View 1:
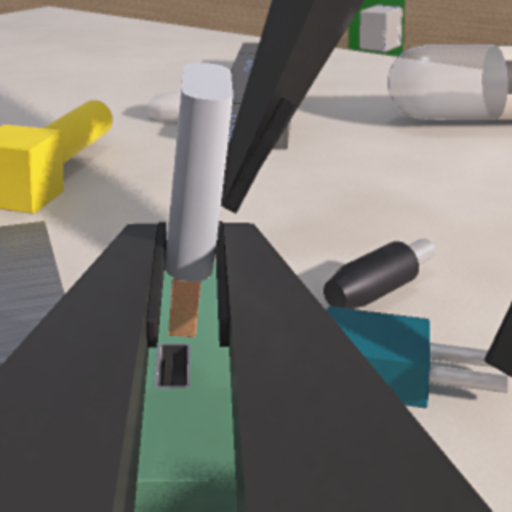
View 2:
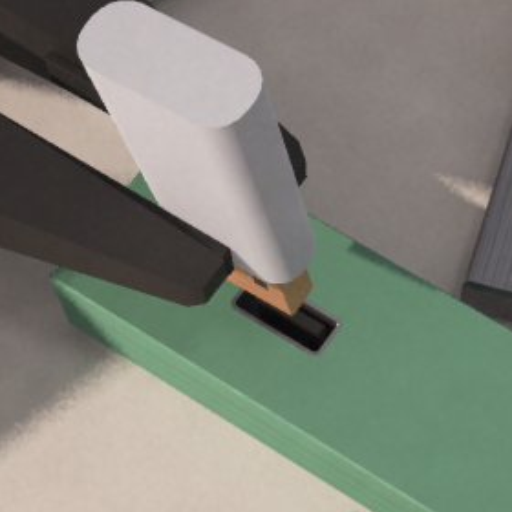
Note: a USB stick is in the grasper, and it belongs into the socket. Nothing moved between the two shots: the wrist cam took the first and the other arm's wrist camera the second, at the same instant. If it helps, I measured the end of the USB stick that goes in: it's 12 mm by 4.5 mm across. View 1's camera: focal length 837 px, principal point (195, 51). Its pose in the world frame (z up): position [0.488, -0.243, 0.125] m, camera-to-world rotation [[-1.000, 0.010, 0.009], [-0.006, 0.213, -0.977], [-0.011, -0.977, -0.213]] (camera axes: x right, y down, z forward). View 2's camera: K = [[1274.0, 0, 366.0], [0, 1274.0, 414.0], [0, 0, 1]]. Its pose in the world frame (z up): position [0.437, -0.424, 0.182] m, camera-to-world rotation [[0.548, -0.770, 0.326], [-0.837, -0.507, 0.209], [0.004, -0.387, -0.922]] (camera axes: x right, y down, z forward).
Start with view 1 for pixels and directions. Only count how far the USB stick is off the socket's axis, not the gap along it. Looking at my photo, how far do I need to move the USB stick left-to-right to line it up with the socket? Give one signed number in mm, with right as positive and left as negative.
-1.8 mm
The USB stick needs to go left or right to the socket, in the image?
Left
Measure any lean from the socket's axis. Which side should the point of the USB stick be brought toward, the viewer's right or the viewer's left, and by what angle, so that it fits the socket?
The viewer's right, 6°
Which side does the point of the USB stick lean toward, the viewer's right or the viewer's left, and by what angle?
The viewer's left, 6°
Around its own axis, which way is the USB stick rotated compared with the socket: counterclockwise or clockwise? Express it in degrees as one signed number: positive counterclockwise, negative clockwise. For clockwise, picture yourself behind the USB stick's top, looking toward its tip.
0
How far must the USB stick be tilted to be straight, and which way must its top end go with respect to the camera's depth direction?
4 degrees, top end away from the camera
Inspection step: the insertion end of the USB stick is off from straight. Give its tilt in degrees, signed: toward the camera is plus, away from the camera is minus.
-4°
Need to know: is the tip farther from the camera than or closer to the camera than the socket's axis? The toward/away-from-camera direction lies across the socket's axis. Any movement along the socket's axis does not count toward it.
closer
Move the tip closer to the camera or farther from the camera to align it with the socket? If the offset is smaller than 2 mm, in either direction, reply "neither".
neither
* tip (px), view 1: (182, 316)
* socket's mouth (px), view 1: (173, 365)
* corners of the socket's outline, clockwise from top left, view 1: (160, 345), (188, 345), (187, 386), (156, 386)
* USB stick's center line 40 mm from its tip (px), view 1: (205, 97)
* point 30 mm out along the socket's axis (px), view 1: (170, 205)
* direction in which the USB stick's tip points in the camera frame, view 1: [-0.09, 0.95, 0.28]
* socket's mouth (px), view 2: (286, 313)
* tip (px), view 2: (262, 279)
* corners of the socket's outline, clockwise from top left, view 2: (256, 274), (338, 323), (316, 353), (233, 304)
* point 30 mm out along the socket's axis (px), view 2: (270, 181)
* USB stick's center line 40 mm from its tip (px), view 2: (176, 82)
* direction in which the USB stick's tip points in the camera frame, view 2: [0.11, 0.34, 0.93]
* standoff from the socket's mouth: 10.3 mm
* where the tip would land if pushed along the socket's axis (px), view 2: (268, 318)
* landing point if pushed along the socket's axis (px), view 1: (183, 369)
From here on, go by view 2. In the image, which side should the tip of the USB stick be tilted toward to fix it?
Left
